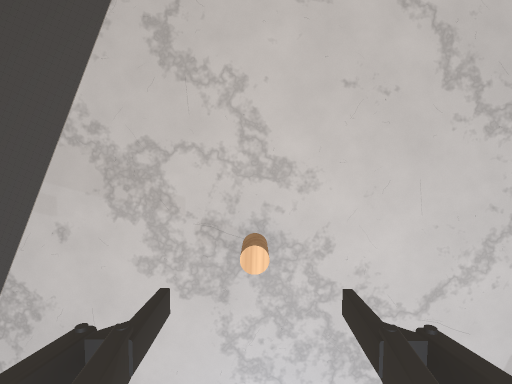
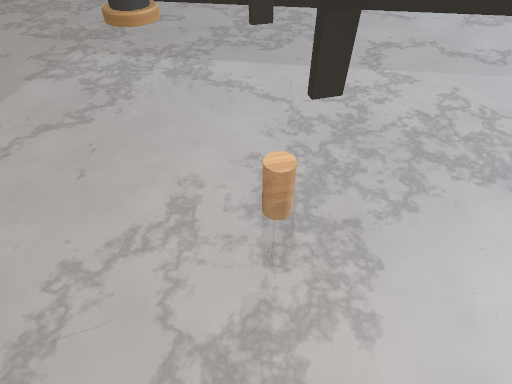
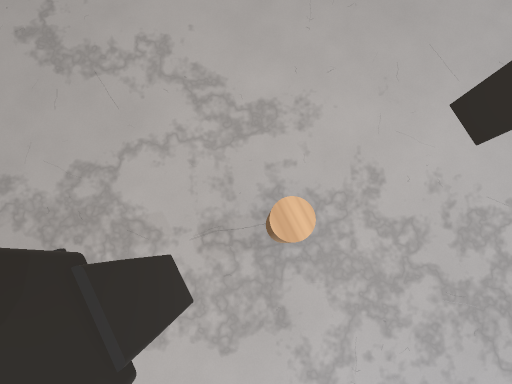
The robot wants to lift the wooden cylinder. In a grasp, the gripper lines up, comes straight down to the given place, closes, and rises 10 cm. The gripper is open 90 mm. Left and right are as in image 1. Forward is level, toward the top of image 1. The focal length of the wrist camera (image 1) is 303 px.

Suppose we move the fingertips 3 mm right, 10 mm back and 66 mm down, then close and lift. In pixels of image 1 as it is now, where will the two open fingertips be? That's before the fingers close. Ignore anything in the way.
[199, 275] and [320, 276]

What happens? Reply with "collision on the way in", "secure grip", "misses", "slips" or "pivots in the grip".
misses
